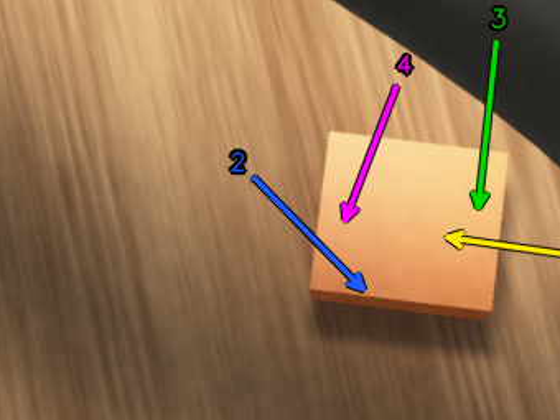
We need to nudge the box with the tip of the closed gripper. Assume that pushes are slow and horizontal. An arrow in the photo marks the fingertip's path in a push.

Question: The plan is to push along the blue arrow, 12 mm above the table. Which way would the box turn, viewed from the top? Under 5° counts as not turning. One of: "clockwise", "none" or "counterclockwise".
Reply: counterclockwise
